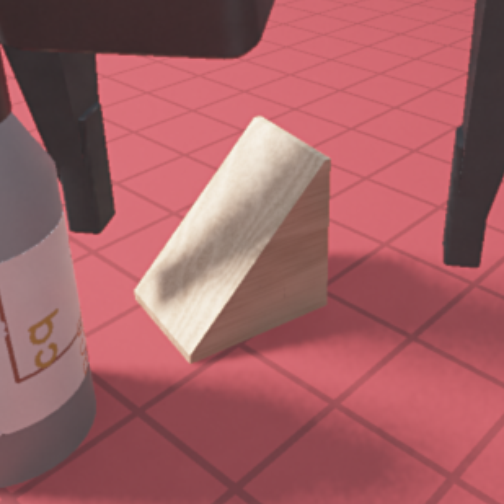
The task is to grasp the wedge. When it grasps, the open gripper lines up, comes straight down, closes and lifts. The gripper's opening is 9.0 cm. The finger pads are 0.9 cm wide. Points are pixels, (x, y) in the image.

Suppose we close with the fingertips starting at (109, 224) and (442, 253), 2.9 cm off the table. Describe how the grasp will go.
It slips out of the fingers as they lift.
